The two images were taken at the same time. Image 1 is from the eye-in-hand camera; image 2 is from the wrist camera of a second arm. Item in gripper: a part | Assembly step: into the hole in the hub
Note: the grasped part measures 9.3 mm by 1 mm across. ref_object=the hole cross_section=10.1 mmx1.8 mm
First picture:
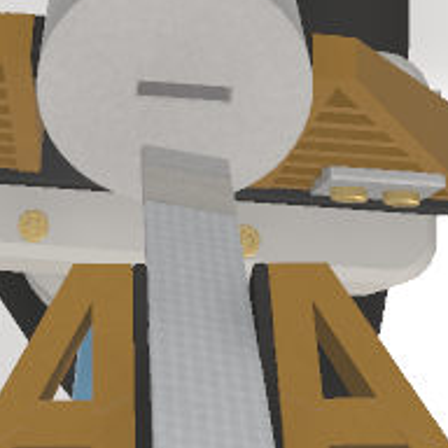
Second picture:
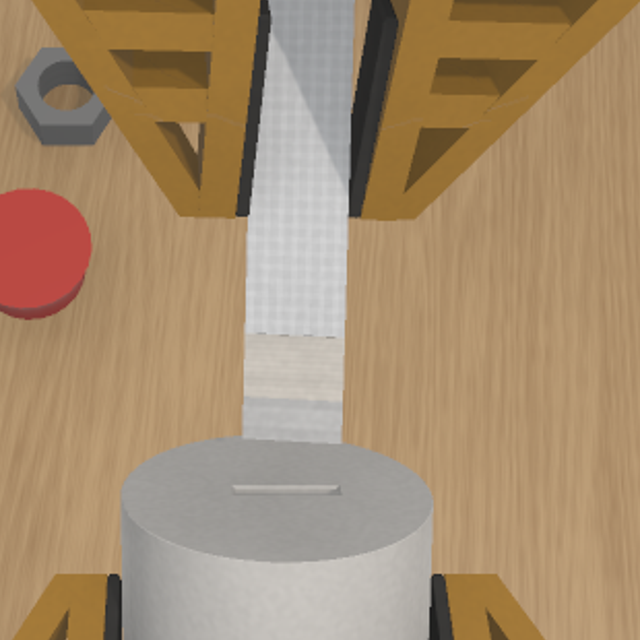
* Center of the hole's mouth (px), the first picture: (183, 92)
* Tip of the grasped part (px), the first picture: (184, 155)
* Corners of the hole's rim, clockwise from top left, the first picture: (138, 82), (230, 88), (228, 103), (137, 96)
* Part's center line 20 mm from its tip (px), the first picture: (196, 275)
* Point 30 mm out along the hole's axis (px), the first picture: (193, 285)
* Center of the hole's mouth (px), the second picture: (286, 489)
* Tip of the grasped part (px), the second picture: (291, 439)
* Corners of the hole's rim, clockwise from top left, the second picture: (234, 486), (336, 486), (338, 493), (235, 493)
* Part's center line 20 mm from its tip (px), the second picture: (297, 228)
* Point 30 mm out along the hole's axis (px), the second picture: (289, 187)
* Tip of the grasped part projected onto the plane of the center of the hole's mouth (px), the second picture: (291, 505)
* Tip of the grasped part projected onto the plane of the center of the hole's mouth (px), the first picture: (182, 120)
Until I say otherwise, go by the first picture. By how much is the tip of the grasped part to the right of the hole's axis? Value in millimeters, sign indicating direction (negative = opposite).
-0.3
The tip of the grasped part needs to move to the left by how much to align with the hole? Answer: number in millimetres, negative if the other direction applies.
-0.3
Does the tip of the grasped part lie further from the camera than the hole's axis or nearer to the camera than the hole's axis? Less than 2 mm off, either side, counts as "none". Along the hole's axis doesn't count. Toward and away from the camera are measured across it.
Further
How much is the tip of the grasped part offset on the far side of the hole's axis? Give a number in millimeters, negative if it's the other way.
3.6
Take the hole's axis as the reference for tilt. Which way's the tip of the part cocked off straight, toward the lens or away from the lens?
Away
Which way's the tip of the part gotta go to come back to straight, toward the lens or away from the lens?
Toward
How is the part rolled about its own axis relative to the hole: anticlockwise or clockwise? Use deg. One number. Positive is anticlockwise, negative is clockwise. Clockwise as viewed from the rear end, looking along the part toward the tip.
-8
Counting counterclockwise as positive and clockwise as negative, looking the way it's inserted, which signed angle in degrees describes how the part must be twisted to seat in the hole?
8°
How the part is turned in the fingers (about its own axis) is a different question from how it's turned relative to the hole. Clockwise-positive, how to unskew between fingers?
-12°
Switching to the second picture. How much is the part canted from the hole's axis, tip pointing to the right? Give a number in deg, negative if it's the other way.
-1
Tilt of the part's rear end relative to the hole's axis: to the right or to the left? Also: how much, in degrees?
1 degree right
